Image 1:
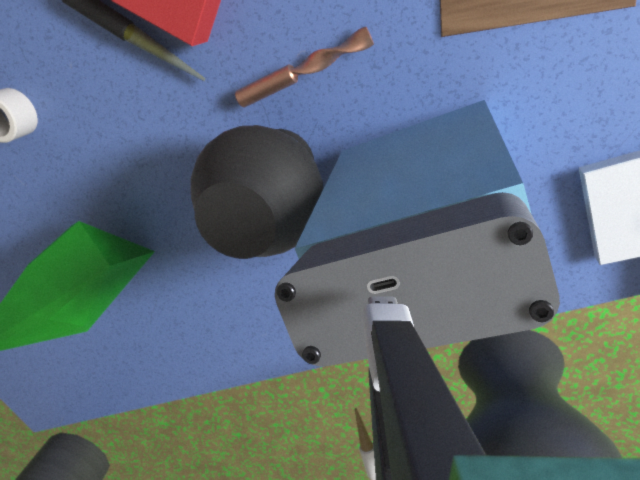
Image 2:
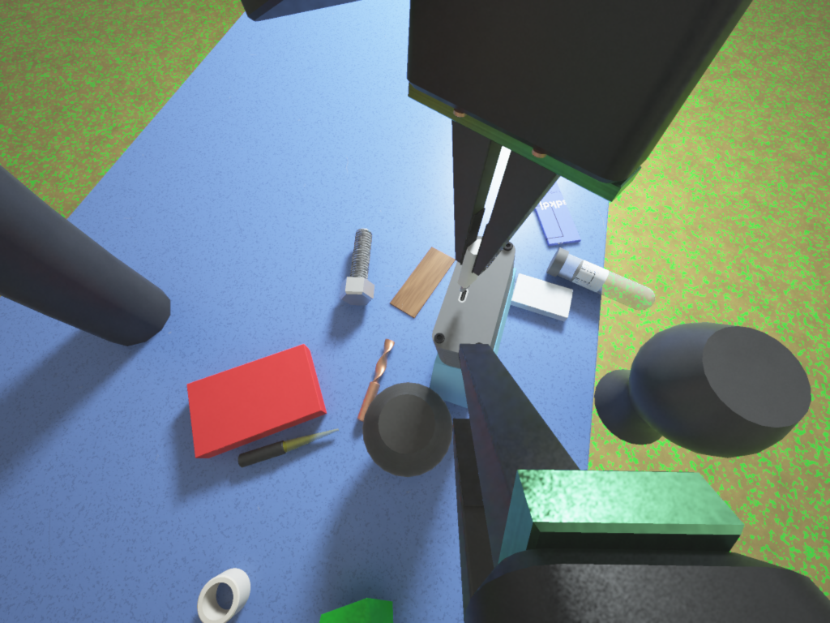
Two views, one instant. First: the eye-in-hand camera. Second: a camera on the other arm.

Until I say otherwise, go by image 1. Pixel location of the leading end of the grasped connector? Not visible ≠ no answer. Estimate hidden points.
[382, 299]

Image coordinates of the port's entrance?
[383, 284]

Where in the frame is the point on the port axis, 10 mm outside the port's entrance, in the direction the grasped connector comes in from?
[378, 298]

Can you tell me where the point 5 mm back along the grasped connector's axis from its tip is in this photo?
[384, 309]

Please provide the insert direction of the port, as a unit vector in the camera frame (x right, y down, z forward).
[0.27, -0.31, 0.91]

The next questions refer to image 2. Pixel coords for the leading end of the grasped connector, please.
[464, 288]

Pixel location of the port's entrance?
[463, 295]

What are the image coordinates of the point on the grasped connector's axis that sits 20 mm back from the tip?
[471, 265]

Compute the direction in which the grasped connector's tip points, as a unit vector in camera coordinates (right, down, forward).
[-0.08, 0.57, 0.82]

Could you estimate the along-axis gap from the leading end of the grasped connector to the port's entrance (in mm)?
8.1 mm

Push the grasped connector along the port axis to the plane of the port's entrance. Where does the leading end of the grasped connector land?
[465, 295]

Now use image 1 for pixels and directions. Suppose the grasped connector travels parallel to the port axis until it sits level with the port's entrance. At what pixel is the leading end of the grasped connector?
[386, 288]

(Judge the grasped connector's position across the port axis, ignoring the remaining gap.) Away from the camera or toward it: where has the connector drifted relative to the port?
Away from it

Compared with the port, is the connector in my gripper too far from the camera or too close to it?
It's too far from the camera.

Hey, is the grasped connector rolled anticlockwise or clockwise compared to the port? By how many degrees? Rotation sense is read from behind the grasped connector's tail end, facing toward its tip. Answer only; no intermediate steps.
clockwise, 23°

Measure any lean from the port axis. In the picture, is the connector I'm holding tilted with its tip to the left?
Yes

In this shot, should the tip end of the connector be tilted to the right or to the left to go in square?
It should be tilted to the right.

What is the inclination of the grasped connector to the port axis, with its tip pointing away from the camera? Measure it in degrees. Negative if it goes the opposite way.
-2
